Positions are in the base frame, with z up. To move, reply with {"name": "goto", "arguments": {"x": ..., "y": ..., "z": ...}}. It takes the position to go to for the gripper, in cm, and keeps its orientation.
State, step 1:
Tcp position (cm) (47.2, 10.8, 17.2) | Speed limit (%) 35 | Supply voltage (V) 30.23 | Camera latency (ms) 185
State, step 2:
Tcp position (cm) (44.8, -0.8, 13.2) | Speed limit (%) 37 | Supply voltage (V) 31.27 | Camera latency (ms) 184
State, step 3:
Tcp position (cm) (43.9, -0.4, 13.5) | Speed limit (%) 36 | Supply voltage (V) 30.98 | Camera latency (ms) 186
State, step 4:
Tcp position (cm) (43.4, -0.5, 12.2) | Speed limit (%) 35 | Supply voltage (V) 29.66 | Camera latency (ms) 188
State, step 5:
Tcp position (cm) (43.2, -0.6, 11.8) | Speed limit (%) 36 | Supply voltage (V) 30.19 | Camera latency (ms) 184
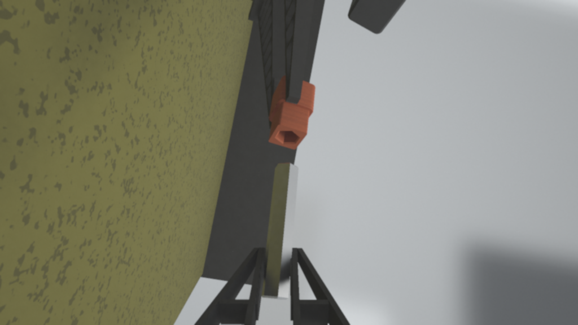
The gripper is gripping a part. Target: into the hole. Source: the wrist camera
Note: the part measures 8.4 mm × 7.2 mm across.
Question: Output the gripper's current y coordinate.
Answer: -0.6 cm
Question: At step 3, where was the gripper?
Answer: (43.9, -0.4, 13.5)
